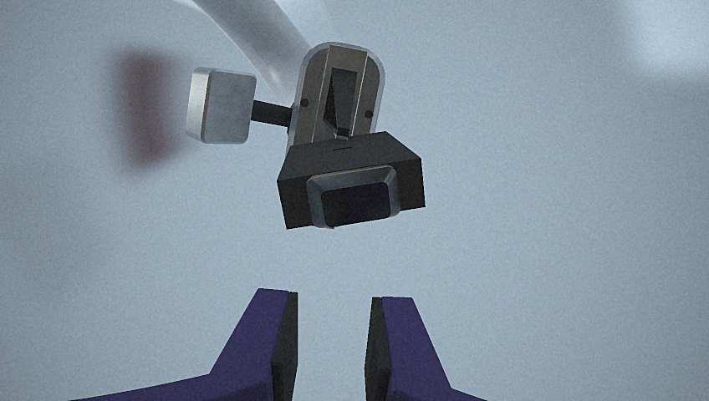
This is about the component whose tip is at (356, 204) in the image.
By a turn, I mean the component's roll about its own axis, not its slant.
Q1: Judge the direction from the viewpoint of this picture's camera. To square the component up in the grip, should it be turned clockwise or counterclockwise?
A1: clockwise

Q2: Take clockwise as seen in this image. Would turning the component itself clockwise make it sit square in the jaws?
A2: yes
